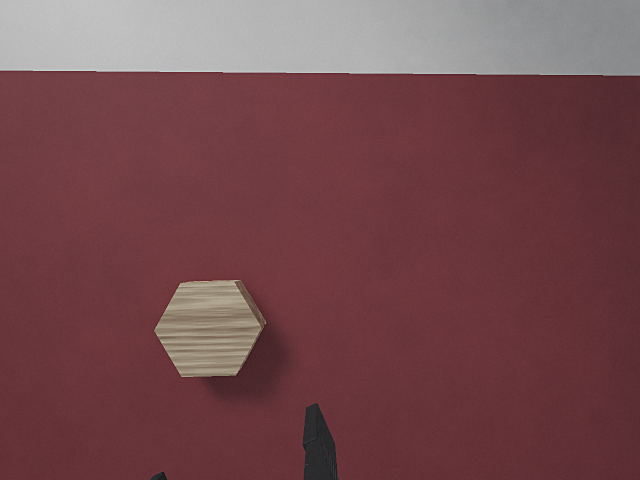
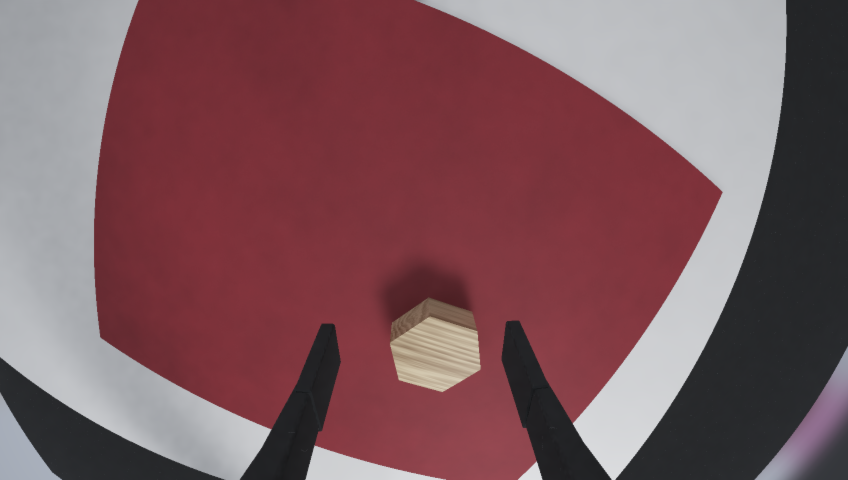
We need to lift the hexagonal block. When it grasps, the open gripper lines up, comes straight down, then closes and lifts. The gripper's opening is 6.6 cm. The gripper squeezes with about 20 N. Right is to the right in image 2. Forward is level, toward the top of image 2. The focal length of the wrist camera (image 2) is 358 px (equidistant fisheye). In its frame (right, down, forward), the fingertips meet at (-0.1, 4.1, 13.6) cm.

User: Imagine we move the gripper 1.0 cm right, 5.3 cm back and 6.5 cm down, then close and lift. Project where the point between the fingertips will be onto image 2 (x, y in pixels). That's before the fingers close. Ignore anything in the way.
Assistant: (435, 350)

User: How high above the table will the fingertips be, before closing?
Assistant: 1.9 cm

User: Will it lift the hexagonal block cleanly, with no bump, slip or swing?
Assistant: Yes

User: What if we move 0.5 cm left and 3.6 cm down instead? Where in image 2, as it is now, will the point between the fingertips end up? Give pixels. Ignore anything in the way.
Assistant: (409, 300)

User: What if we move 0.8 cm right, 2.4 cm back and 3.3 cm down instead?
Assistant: (436, 343)
